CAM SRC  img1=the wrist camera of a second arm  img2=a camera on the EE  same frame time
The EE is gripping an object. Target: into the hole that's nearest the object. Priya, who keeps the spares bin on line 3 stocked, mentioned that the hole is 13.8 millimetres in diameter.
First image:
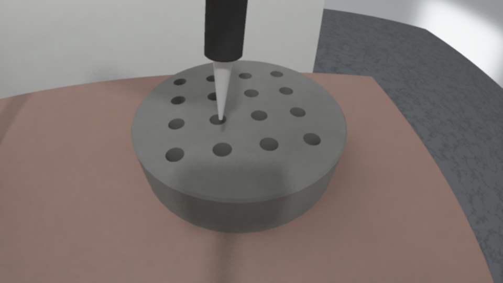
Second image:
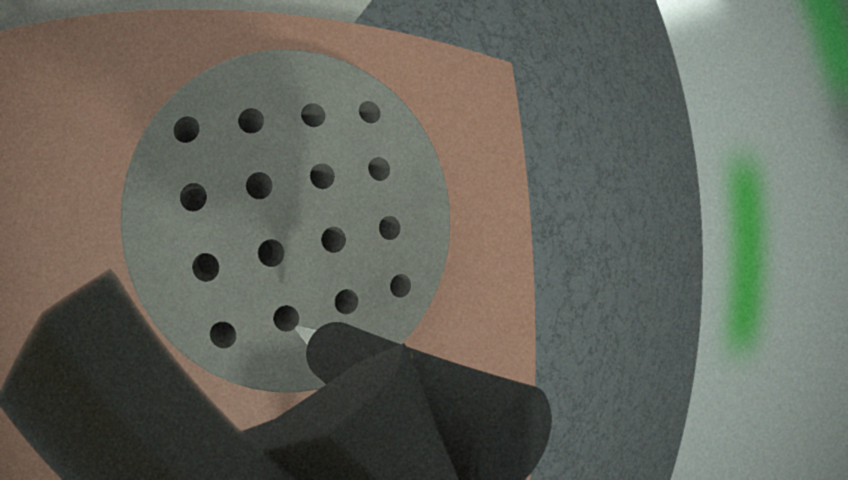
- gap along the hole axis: 26 mm
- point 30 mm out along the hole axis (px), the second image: (299, 332)
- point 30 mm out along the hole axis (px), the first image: (219, 115)
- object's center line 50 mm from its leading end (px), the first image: (223, 42)
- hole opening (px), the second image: (286, 318)
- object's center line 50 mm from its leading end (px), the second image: (343, 357)
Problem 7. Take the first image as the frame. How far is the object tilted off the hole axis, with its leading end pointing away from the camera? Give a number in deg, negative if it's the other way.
-1
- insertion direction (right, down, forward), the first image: [-0.03, 0.72, 0.69]
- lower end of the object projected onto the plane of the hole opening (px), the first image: (222, 148)
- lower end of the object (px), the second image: (297, 328)
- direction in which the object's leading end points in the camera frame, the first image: [-0.10, 0.74, 0.66]
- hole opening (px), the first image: (222, 149)
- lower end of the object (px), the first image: (220, 118)
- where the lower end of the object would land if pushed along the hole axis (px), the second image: (286, 316)
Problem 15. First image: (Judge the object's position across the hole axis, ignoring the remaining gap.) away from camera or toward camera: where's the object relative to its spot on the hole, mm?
away from camera, 1 mm
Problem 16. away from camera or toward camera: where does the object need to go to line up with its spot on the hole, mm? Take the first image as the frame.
toward camera, 1 mm
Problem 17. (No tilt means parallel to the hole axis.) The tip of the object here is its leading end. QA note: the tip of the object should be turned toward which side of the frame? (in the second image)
Right
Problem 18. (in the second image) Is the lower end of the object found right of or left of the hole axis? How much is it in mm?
0 mm
